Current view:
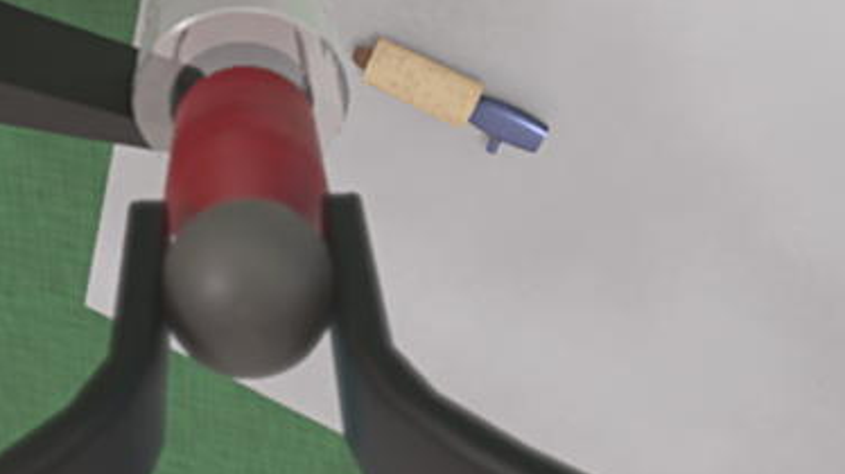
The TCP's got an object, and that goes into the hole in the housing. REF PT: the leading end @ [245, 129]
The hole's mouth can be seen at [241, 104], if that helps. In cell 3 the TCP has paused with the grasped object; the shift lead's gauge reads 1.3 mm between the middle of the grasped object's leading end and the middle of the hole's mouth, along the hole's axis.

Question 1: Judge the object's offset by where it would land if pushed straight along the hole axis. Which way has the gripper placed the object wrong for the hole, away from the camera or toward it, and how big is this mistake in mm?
Away from the camera, 2.4 mm.
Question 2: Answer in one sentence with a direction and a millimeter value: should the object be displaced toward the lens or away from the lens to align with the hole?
It should be displaced 2.4 mm toward the lens.
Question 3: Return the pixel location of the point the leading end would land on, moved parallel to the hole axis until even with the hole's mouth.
[244, 122]
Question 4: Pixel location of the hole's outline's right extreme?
[313, 101]
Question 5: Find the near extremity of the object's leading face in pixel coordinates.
[242, 68]
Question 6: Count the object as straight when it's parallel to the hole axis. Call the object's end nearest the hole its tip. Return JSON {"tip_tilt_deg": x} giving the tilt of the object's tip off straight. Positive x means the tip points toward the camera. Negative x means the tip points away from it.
{"tip_tilt_deg": -9}
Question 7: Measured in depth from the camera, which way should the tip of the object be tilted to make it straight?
Toward the camera
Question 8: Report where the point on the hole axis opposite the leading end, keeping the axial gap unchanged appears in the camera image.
[241, 111]
